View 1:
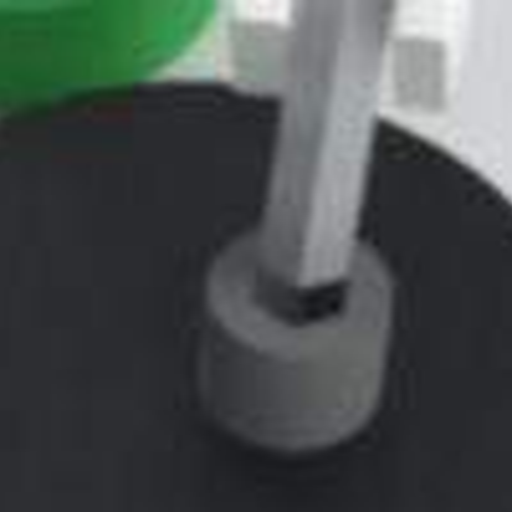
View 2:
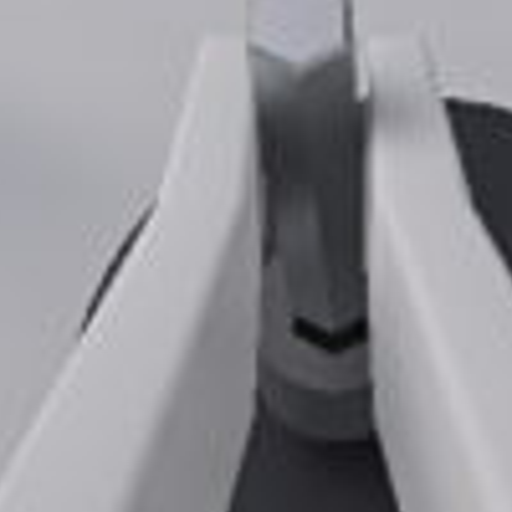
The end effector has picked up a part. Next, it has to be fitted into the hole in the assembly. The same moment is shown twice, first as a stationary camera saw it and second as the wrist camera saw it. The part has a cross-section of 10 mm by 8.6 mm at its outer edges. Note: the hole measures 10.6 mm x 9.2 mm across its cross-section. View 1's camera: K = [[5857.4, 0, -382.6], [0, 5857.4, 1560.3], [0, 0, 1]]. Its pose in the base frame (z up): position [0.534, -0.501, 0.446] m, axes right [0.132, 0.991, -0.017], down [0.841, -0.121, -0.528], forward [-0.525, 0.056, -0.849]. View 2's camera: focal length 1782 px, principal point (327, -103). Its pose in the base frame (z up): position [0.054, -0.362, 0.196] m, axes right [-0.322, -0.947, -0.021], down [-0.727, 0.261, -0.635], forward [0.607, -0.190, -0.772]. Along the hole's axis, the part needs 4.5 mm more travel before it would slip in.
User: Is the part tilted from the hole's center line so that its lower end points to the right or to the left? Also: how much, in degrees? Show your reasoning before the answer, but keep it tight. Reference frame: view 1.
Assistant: Lower end at (304, 256)
30 mm back along its center line: (344, 18)
If it were straight, that would be at (331, 26)
The difference has a component of 12.7 px to the right
At about 10.77 px/mm, that's 12.7 / 10.77 = 1.2 mm
Its top leans asin(1.2 / 30) = 2° that way, so its lower end points to the left
=> 2° left
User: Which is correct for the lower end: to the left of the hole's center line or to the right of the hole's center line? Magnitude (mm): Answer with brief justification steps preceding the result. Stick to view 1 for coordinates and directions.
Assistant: Lower end at (304, 256), hole at (299, 289)
Gap along the axis ≈ 4.5 mm
Pushed straight in, it lands at (300, 289)
Its miss has a component of 0.9 px to the right
Scale that way ≈ 10.23 px/mm
Offset = 0.9 / 10.23 = 0.1 mm
=> 0.1 mm right
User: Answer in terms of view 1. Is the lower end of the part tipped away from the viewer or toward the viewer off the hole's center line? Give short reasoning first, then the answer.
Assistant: If it were straight, the part would be seen about 45° from end-on
It's seen about 47° from end-on
Its top leans 47 - 45 = 2° away from the viewer, so its lower end points toward the viewer
=> Toward
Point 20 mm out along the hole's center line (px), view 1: (317, 140)
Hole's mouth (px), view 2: (334, 310)
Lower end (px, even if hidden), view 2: (333, 290)
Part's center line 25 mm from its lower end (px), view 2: (318, 175)
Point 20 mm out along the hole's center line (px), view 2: (331, 216)
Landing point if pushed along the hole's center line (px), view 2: (333, 310)
